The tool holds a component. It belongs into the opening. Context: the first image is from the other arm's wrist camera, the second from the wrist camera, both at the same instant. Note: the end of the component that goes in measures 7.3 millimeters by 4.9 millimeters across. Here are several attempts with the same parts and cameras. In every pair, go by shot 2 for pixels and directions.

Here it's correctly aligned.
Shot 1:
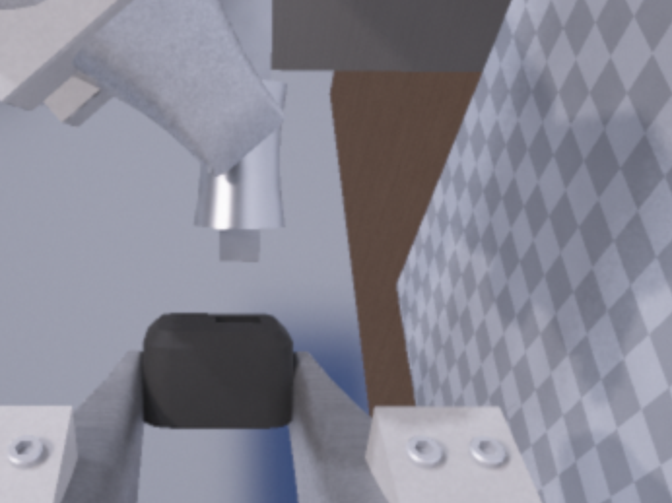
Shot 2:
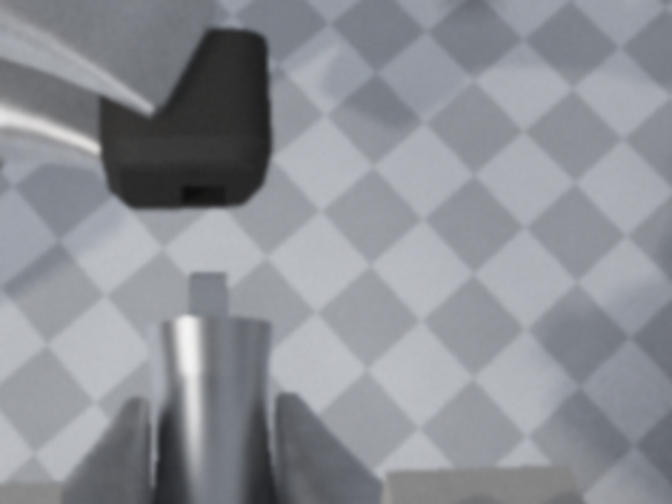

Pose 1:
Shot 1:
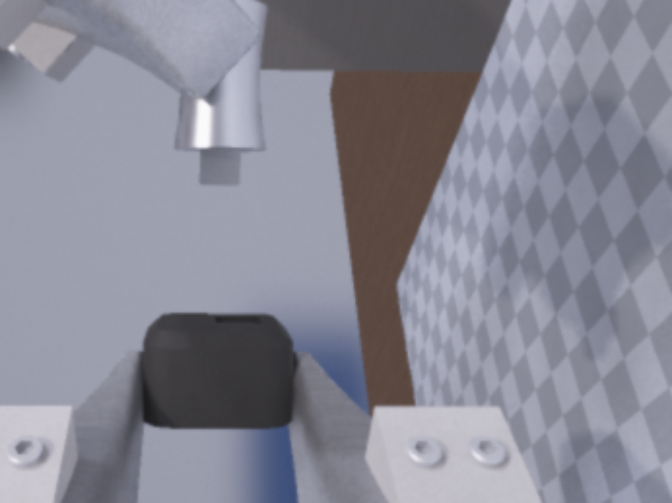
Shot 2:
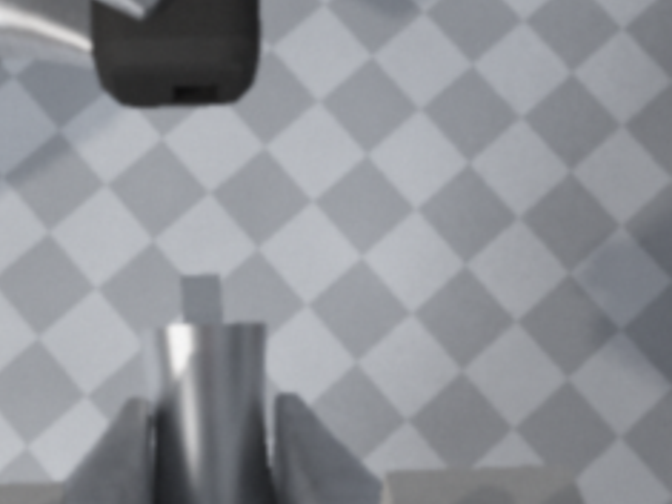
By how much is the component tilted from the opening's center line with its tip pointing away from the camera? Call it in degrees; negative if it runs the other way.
0
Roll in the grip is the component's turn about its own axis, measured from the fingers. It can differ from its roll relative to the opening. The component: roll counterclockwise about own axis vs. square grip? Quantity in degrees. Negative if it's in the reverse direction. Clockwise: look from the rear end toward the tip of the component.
0
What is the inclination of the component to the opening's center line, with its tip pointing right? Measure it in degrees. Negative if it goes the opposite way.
-2

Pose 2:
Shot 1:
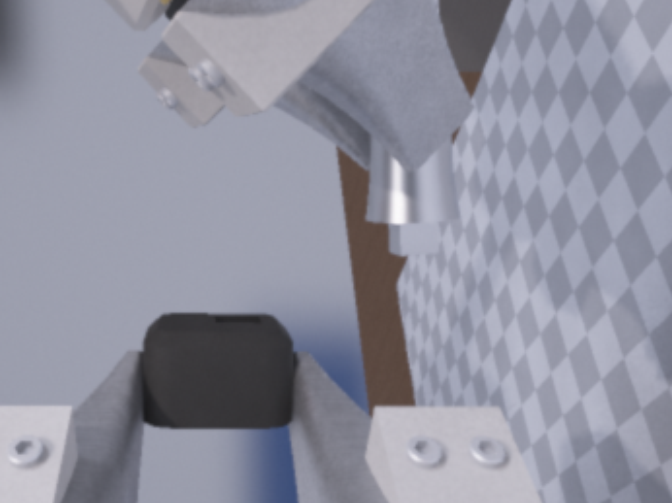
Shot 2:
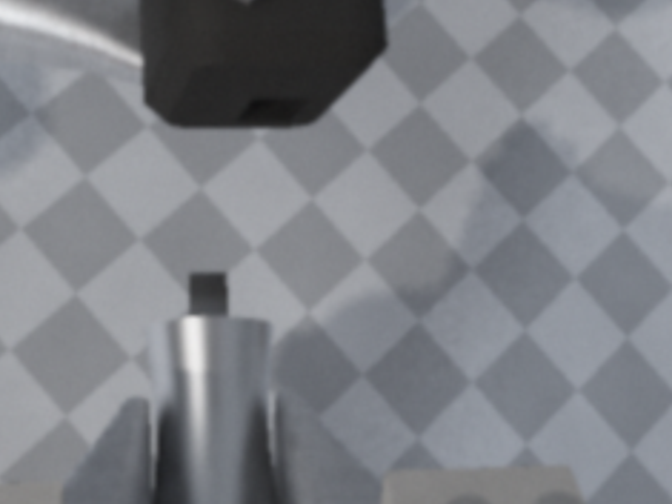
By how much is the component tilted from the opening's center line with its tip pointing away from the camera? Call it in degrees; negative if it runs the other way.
+4
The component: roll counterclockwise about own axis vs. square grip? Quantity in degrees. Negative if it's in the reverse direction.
0
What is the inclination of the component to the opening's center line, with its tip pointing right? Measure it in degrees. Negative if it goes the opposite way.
+1

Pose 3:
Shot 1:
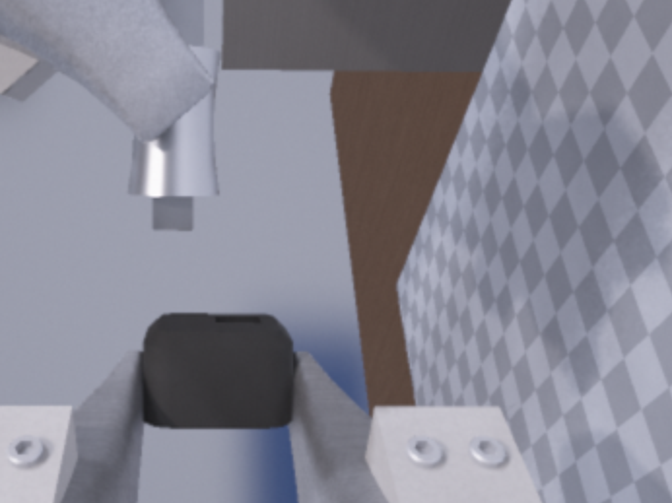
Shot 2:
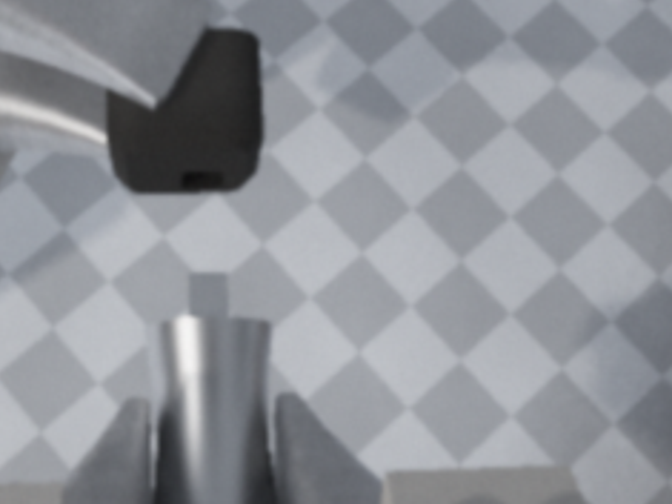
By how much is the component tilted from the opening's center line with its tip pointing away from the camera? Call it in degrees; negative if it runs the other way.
0
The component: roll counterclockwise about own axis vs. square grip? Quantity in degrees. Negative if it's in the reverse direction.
0
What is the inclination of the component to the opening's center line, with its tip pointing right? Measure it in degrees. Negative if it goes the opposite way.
0
